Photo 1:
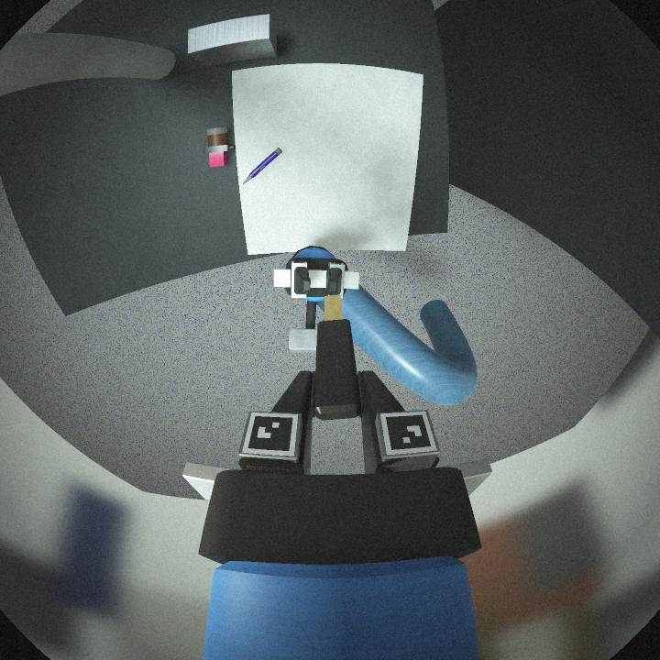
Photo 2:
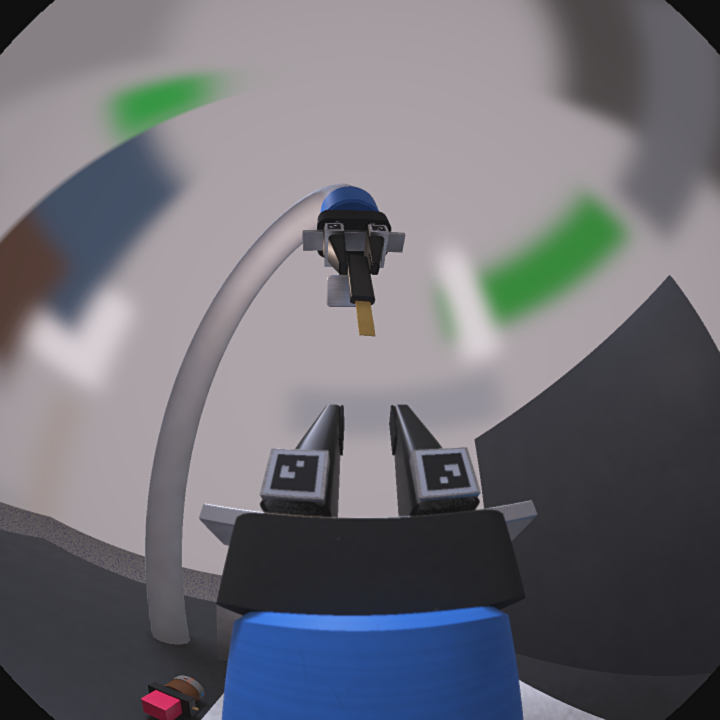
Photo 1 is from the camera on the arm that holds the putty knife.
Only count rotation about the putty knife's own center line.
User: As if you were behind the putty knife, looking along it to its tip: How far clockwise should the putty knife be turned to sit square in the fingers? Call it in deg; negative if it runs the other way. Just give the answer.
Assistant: 5
